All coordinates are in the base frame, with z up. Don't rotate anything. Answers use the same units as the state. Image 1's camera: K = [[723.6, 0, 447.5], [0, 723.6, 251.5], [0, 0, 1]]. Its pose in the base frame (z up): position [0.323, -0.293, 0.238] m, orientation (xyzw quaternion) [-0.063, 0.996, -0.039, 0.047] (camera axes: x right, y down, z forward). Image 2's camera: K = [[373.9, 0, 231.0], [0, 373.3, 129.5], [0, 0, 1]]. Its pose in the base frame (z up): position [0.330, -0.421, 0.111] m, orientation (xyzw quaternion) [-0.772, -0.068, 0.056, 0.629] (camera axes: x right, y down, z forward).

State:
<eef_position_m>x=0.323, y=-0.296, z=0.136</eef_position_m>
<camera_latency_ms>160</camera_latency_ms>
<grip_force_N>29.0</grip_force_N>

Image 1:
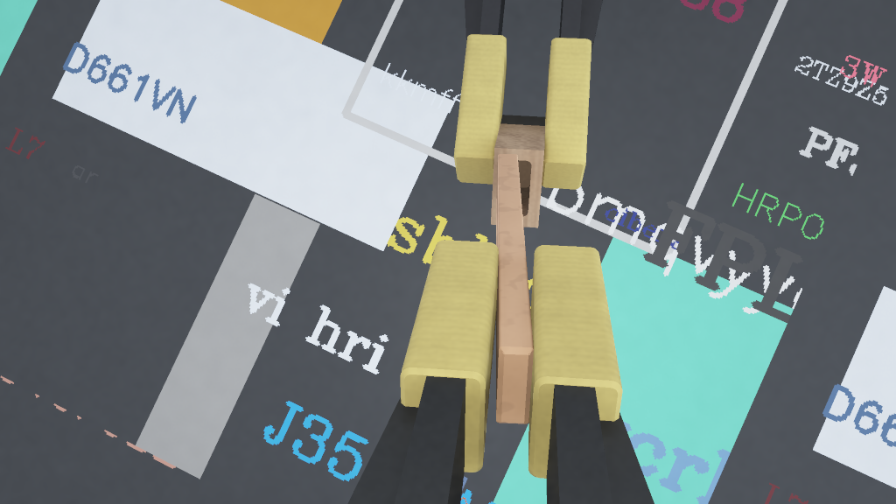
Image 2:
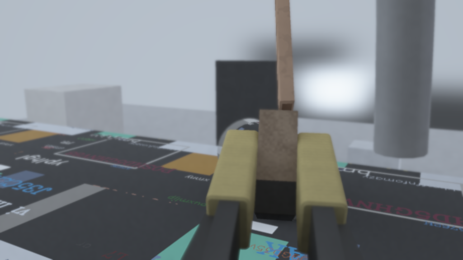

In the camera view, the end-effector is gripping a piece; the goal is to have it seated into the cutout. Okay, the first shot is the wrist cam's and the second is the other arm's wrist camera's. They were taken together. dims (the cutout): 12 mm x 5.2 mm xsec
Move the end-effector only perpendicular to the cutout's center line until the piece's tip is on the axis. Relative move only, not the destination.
x=-0.002, y=0.002, z=-0.001
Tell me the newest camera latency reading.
160 ms
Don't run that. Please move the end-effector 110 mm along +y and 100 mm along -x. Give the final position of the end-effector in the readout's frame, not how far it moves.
x=0.223, y=-0.186, z=0.136
